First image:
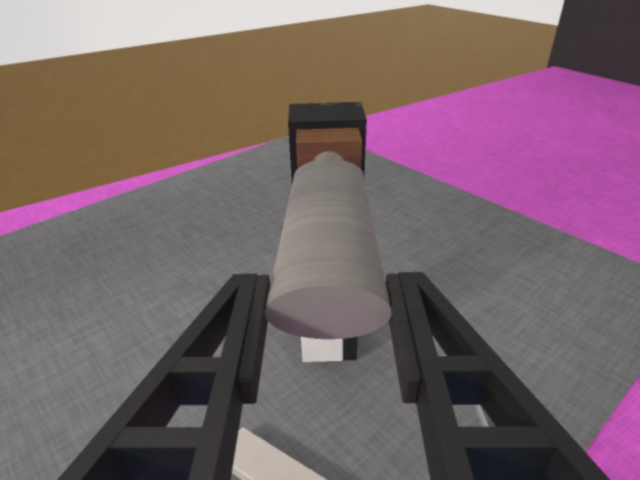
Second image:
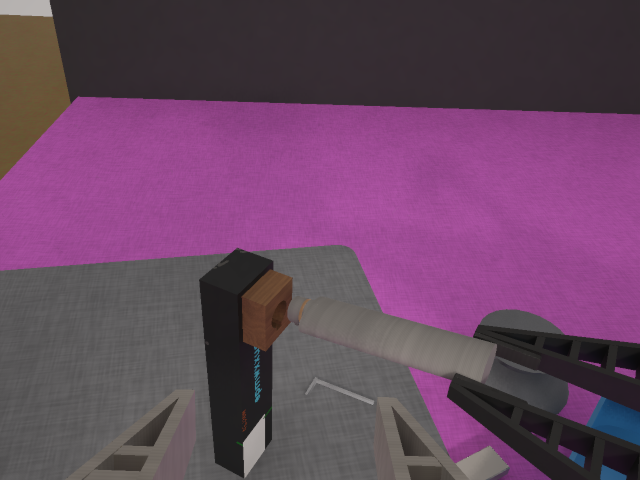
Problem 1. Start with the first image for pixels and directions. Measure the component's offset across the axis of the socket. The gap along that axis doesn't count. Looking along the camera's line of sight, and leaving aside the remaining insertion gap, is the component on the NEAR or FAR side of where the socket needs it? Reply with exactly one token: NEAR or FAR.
NEAR

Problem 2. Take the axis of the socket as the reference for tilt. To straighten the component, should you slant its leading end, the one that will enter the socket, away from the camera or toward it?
toward

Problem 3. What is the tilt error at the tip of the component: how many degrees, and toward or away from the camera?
8.9° away from the camera

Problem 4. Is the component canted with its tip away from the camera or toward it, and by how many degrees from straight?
Tip away from the camera, 8.9°

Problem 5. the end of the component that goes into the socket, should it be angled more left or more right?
left
